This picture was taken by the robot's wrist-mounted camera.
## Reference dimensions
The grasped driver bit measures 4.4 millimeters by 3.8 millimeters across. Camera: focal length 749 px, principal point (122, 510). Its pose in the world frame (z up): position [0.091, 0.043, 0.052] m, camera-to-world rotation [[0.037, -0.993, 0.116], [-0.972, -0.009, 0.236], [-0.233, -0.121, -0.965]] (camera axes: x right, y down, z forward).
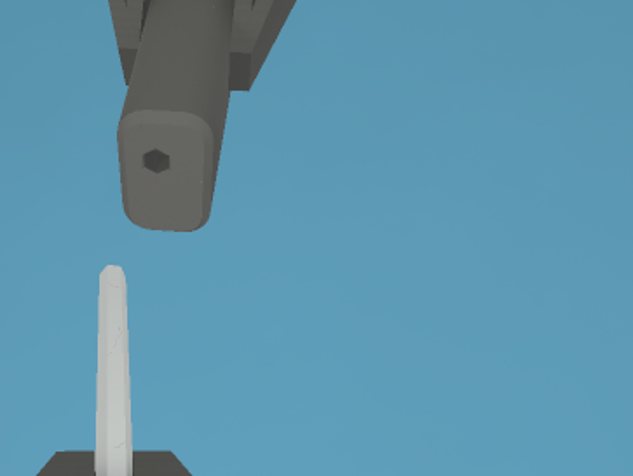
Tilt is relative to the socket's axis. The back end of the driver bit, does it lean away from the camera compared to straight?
No

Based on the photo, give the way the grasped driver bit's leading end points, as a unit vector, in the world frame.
[0.75, 0.19, -0.63]

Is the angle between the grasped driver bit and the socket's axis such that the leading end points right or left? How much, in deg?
left, 6°

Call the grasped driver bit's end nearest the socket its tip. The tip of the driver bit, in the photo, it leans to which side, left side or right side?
left

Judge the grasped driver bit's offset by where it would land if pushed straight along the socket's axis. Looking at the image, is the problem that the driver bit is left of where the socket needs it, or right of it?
It's left of it.

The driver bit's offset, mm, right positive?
-3 mm

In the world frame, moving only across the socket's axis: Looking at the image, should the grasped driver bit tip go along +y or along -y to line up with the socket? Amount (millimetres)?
-y, 3 mm

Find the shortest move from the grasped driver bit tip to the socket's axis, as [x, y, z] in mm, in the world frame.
[-0.4, -2.9, -0.7]

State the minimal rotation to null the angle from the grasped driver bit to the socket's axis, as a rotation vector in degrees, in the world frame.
[-6, -20, -13]

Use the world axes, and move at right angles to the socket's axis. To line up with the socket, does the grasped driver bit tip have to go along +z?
no

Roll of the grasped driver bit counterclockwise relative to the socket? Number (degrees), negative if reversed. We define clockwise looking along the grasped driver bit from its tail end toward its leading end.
19

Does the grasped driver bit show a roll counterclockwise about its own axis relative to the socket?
yes
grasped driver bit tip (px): (112, 275)
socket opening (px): (156, 162)
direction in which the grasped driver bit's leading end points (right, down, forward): [-0.01, -0.67, 0.74]
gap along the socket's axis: 28 mm
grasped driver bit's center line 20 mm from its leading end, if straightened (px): (89, 374)
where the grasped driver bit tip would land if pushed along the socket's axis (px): (139, 159)
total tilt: 25°
